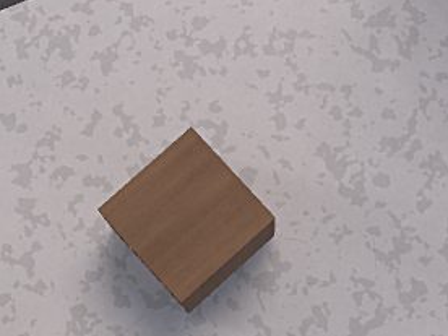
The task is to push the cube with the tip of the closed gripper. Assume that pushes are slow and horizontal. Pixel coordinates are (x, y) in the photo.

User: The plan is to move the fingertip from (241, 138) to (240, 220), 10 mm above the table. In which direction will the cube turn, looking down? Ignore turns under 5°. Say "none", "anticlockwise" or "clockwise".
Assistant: clockwise
